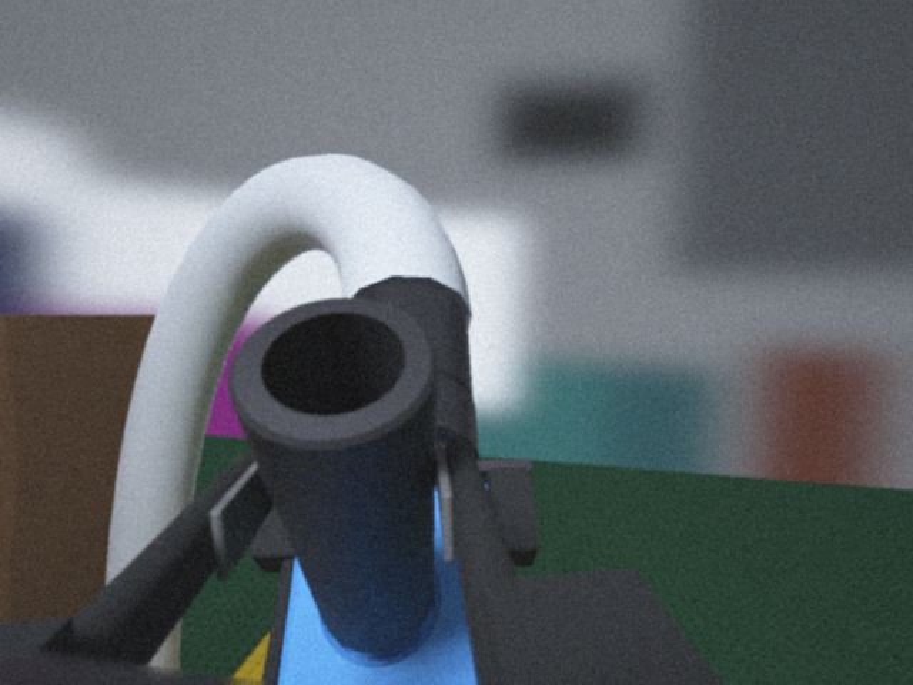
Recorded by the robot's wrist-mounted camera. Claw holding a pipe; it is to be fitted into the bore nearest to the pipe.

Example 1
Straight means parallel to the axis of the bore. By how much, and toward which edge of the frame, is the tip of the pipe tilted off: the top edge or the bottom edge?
10° toward the bottom edge
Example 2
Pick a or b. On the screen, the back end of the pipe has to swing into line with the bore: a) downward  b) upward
a
